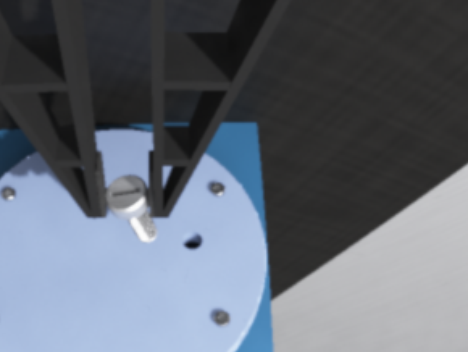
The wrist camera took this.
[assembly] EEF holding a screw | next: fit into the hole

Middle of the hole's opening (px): (192, 240)
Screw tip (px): (147, 233)
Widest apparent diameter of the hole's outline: 20 px
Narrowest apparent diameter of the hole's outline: 18 px
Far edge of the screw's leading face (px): (147, 224)
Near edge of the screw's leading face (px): (147, 242)
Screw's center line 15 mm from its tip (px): (132, 206)
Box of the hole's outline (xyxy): [182, 231, 202, 249]
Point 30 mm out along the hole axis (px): (191, 186)
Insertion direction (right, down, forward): [0.05, 0.45, 0.89]
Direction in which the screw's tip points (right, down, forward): [0.24, 0.43, 0.87]
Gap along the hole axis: 16.2 mm
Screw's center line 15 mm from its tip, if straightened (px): (143, 205)
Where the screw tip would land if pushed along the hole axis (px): (151, 259)
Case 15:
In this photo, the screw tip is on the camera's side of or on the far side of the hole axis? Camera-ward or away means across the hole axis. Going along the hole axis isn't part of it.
Camera's side
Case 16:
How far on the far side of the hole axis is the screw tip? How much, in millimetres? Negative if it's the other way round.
-5.6
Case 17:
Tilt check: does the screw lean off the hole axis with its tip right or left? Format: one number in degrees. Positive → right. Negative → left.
+11
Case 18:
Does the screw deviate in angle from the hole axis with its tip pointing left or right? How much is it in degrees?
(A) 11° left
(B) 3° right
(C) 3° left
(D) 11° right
D
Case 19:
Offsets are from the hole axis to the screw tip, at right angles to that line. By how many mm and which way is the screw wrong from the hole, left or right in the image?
13.0 mm left
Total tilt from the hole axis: 11°
